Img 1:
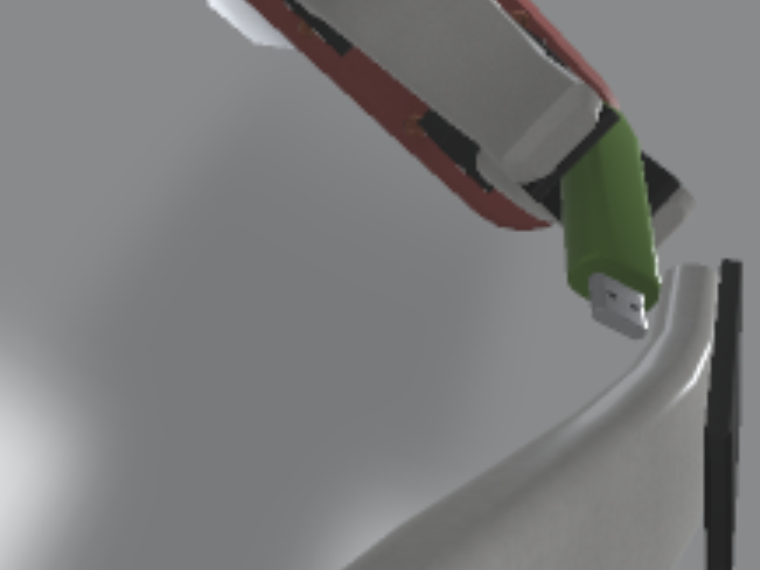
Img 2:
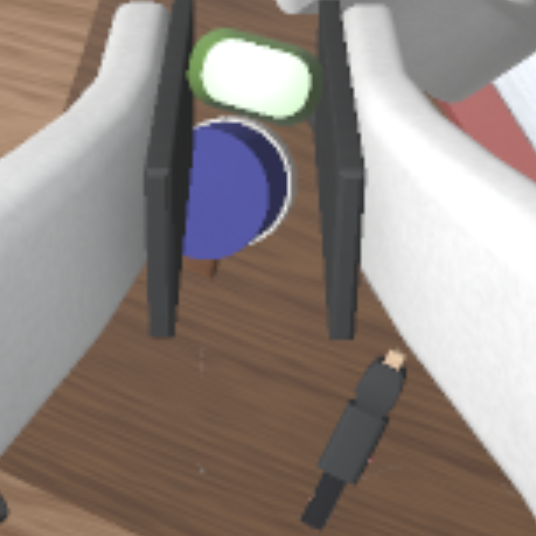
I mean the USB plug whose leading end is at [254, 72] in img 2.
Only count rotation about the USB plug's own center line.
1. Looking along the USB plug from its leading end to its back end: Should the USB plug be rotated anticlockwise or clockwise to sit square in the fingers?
clockwise
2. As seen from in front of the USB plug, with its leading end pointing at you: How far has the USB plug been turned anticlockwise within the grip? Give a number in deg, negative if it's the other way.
15
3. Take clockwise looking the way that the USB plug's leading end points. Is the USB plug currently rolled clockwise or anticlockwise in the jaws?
clockwise
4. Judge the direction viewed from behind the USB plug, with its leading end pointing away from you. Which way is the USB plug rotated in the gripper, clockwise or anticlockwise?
clockwise
